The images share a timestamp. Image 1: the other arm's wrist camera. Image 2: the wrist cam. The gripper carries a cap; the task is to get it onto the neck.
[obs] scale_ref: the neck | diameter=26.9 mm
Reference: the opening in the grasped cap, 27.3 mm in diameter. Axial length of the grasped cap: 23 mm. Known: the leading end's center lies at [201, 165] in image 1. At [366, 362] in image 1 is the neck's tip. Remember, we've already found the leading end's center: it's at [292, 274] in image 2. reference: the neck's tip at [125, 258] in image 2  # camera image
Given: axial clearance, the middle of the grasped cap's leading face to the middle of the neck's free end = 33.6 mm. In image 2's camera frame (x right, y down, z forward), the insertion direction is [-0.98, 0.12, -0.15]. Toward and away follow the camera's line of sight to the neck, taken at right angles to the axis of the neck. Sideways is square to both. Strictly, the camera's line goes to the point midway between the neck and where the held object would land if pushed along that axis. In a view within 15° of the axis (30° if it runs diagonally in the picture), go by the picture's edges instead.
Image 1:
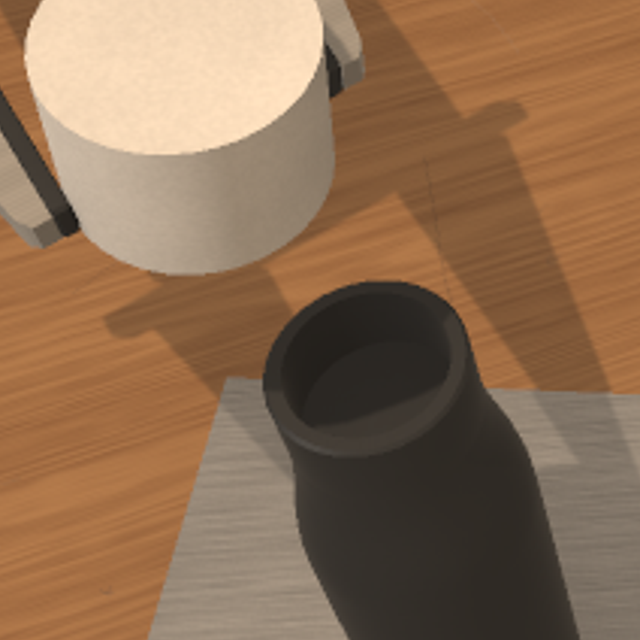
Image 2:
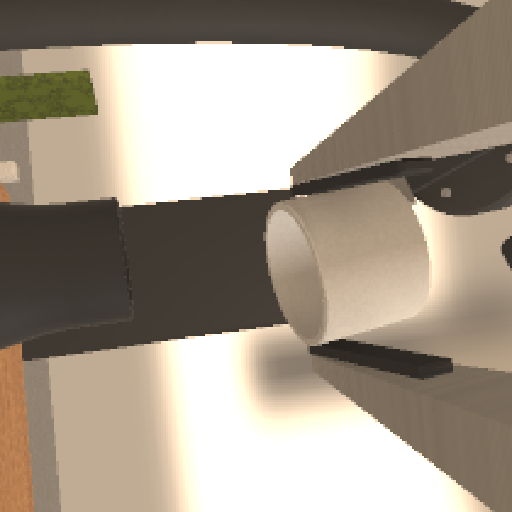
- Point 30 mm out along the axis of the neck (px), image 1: [313, 222]
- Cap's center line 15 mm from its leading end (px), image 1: [185, 84]
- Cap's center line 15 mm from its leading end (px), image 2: [357, 258]
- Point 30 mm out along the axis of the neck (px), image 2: [260, 242]
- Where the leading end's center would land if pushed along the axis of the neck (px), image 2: [128, 296]
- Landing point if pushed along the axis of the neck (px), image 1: [272, 327]

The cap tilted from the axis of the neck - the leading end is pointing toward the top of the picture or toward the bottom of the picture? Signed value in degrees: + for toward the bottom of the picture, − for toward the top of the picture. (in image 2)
7

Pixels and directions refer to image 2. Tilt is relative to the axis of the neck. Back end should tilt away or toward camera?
toward

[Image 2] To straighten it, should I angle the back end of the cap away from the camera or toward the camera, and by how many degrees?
Toward the camera, 7 degrees

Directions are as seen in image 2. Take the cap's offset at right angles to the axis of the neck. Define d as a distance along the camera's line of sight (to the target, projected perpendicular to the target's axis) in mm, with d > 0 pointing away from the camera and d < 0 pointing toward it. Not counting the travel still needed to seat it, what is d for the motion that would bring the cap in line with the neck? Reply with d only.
12.3

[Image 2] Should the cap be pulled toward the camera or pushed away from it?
pushed

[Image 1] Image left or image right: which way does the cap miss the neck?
Image left

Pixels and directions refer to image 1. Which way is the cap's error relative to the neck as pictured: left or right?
Left
